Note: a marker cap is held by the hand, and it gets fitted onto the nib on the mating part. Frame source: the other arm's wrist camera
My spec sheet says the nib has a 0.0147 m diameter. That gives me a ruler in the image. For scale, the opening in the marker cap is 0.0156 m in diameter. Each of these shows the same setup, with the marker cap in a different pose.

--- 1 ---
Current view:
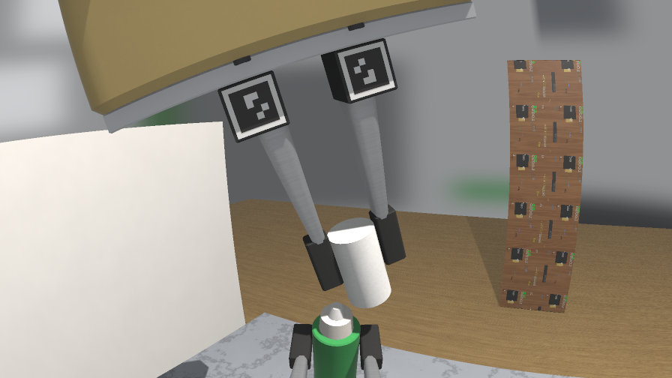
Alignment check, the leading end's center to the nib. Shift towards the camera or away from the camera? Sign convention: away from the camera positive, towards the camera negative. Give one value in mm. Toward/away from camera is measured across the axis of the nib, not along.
-5
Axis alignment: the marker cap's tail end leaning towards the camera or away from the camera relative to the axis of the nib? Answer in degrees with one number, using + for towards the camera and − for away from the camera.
-3
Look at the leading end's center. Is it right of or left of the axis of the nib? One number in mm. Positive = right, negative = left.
+13
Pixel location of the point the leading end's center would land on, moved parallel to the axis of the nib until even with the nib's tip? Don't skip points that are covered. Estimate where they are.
(369, 298)

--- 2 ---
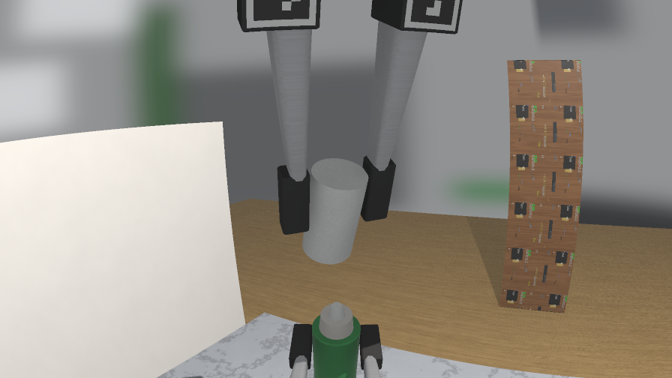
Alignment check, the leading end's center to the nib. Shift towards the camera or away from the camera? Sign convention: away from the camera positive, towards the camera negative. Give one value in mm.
-1
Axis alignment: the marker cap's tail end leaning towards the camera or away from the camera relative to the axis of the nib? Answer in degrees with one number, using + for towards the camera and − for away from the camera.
+8
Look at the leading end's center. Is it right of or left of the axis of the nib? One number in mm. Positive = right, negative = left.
-4
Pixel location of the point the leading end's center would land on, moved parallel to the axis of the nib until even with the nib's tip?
(326, 304)

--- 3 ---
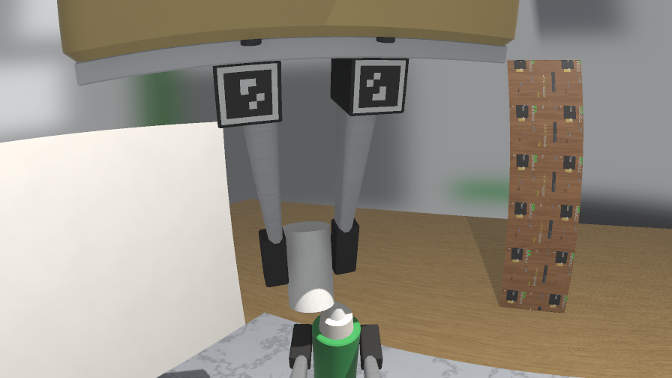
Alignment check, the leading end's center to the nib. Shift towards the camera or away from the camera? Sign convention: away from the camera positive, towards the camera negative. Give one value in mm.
+2
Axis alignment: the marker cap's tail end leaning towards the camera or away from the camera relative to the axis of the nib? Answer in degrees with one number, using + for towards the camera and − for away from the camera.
-20
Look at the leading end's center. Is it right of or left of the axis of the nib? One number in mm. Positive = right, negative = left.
-10
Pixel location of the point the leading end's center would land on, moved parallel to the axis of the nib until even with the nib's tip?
(312, 309)

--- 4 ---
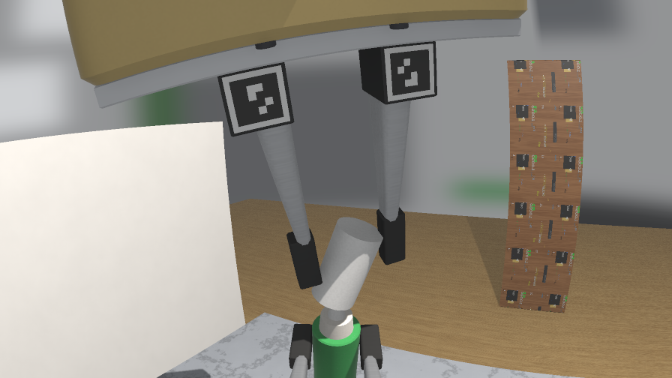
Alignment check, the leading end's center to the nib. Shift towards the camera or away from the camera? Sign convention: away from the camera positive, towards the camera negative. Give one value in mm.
-1
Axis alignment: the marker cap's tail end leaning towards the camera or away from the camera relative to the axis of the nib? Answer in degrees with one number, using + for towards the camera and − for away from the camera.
-8
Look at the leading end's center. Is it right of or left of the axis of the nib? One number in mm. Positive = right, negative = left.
-2
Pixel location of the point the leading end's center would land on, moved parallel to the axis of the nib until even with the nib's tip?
(332, 304)

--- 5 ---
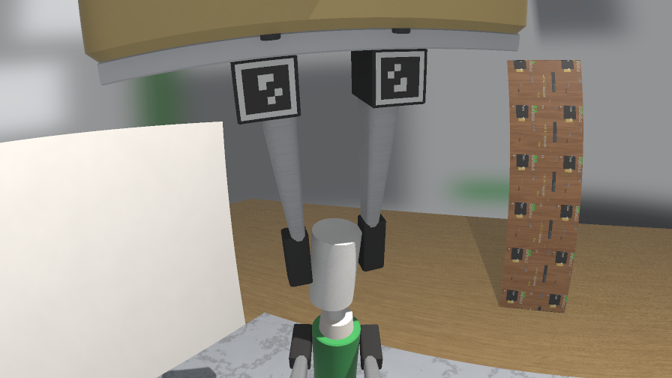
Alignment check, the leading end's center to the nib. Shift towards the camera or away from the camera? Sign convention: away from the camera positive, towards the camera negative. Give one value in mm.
-2
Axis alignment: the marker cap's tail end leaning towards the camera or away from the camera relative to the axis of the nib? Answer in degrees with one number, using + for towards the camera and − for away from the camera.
-1
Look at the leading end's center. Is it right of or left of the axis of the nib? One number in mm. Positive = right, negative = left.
-2
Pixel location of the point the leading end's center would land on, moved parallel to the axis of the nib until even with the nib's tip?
(330, 302)

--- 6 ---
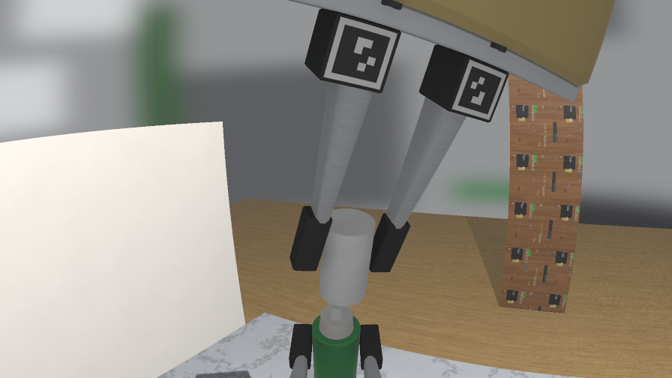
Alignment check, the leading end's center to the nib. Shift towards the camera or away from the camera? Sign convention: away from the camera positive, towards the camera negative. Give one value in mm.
+2
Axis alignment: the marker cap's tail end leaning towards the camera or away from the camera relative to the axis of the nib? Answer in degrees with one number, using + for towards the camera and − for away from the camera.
-1
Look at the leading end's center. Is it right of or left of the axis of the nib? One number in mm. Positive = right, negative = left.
+2
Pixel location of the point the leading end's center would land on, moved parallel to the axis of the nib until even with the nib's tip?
(341, 309)

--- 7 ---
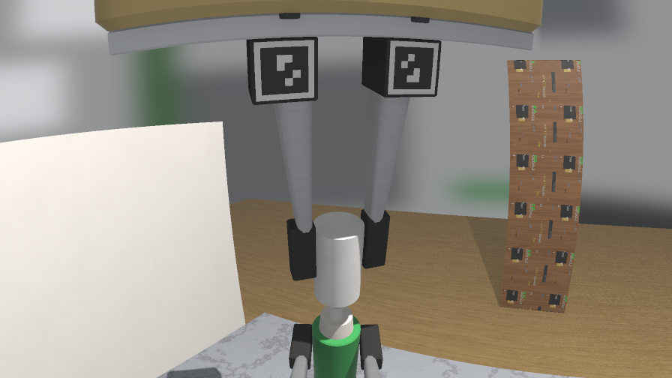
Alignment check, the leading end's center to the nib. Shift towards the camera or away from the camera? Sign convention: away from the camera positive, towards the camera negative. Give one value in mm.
0
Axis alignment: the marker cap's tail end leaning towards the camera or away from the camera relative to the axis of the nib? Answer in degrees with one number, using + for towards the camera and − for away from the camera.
0
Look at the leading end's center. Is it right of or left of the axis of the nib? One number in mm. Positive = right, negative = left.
0
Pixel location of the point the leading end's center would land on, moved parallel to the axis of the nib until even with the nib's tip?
(336, 305)

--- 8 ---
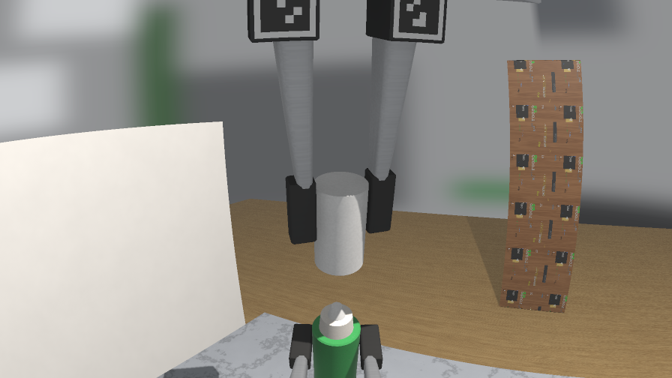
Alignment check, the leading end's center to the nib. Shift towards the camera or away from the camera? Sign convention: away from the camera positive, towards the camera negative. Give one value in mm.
0
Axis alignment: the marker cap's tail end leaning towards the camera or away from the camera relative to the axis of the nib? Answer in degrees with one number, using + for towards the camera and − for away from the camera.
0
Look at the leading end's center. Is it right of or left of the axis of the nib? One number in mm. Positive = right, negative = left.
0
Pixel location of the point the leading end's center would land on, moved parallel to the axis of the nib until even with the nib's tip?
(337, 305)
